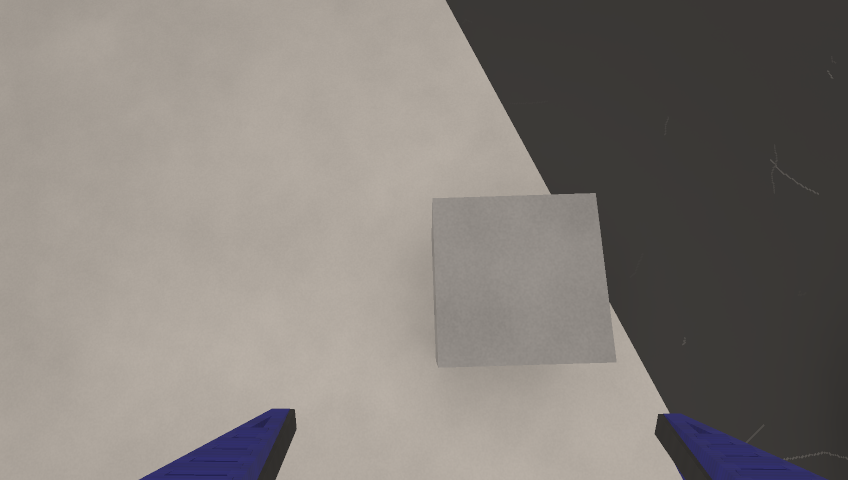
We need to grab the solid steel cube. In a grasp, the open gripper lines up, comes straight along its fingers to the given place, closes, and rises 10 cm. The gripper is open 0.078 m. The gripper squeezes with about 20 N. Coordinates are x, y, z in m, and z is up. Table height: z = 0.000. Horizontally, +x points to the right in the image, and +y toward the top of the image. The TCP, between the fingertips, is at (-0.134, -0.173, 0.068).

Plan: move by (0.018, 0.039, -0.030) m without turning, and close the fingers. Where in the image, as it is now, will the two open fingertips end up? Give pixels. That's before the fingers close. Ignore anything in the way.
(393, 266) and (651, 268)

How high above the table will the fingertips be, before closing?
0.038 m

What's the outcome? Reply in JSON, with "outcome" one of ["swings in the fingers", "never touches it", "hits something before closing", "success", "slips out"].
{"outcome": "success"}

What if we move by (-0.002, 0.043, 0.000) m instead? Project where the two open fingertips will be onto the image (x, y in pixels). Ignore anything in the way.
(299, 227) and (625, 230)
